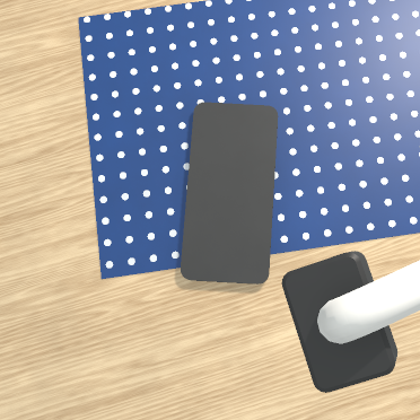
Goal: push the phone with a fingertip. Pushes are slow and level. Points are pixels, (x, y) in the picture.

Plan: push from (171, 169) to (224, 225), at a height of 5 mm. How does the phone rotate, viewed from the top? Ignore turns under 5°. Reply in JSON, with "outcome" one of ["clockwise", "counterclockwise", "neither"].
{"outcome": "counterclockwise"}
